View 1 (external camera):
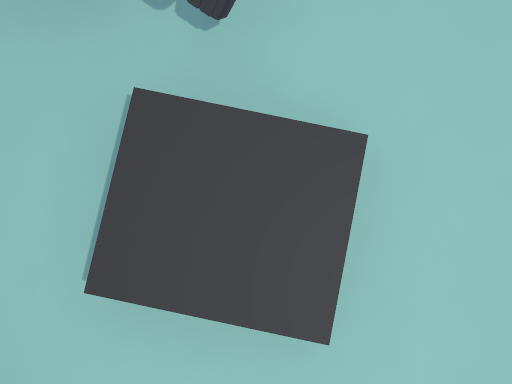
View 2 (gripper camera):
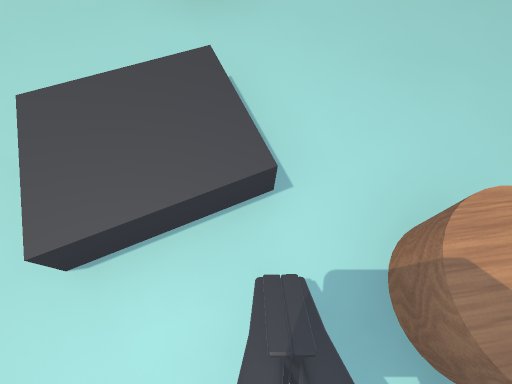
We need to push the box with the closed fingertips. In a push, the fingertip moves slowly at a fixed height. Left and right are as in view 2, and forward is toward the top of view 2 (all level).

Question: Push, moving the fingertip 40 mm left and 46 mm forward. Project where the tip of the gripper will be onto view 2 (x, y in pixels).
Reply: [181, 173]

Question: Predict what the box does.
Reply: It slides along with almost no turn.
